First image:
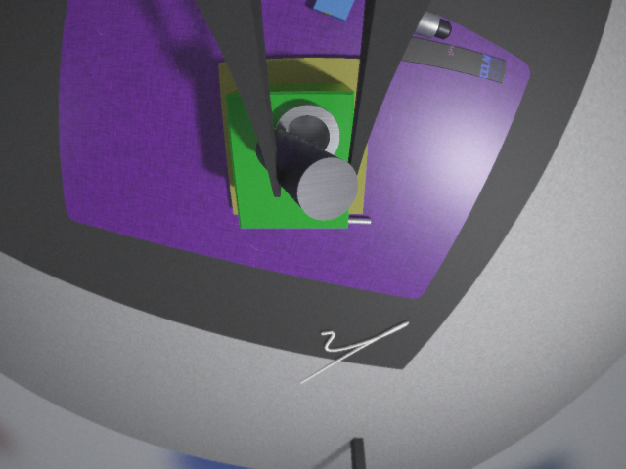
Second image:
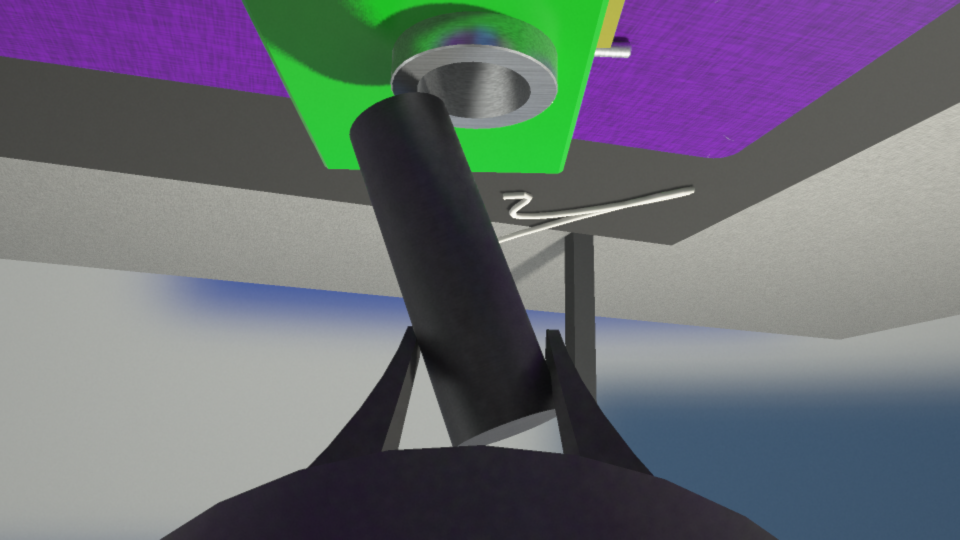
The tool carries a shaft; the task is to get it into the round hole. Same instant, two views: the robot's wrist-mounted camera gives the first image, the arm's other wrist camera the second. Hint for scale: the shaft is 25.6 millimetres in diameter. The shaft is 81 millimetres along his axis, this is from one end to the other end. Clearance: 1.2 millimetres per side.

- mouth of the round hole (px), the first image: [307, 137]
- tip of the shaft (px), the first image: [276, 149]
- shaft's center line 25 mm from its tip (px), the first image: [287, 158]
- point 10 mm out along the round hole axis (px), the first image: [306, 141]
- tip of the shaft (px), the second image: [398, 124]
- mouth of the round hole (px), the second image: [474, 92]
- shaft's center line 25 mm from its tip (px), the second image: [429, 209]
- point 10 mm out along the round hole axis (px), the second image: [473, 129]
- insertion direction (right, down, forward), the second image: [0.02, -0.96, 0.27]
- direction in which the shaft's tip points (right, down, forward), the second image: [-0.33, -0.88, 0.33]
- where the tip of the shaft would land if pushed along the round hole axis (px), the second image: [399, 102]
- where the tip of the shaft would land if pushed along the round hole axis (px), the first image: [277, 146]
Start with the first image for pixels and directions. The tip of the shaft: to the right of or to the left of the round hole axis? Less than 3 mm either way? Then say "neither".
left
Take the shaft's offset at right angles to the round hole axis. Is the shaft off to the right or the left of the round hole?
It's off to the left.
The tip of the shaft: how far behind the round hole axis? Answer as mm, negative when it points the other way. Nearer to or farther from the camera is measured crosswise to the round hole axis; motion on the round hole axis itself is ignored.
10.5
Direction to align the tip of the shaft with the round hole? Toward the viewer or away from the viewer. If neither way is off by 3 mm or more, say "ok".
toward
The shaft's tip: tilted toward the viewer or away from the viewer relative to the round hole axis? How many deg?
away, 10 deg
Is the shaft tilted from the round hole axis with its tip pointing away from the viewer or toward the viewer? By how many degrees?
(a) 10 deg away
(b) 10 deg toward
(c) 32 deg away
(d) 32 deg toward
a
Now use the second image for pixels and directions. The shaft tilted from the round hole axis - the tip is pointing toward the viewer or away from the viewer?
away
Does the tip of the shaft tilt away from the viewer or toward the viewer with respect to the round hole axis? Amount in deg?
away, 6 deg
